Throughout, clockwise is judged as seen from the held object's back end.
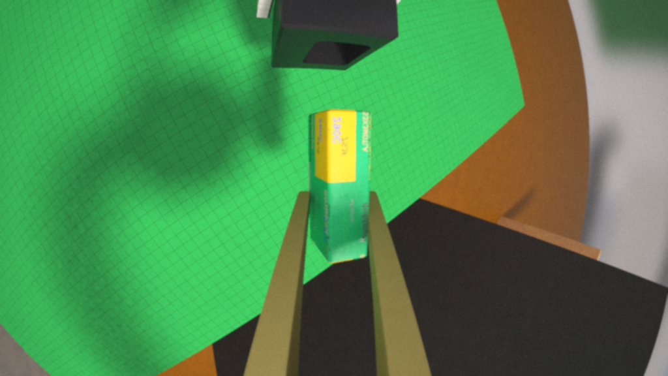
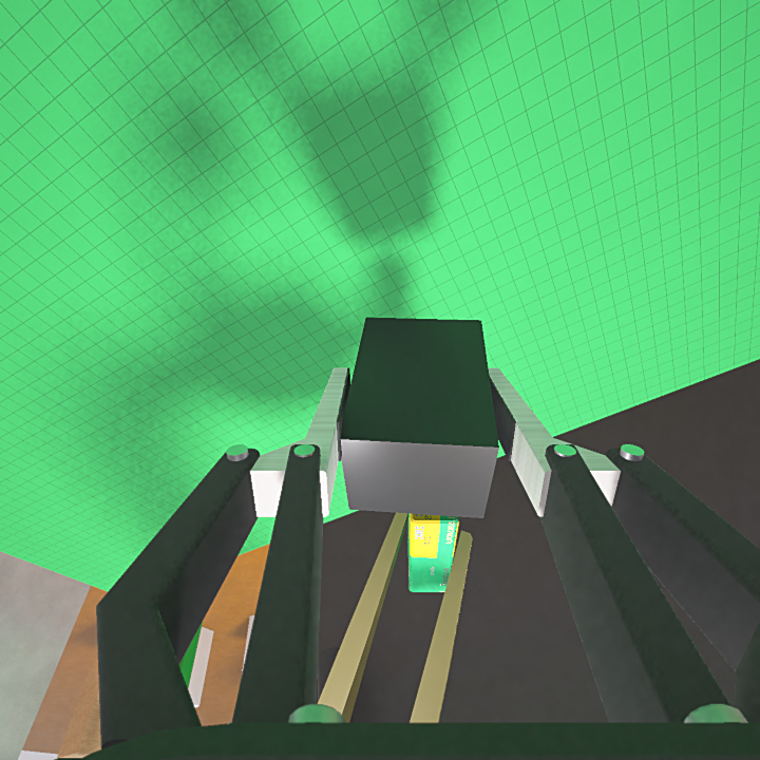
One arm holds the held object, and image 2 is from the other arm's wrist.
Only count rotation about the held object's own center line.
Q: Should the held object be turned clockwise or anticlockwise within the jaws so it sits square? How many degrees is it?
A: 21 degrees anticlockwise
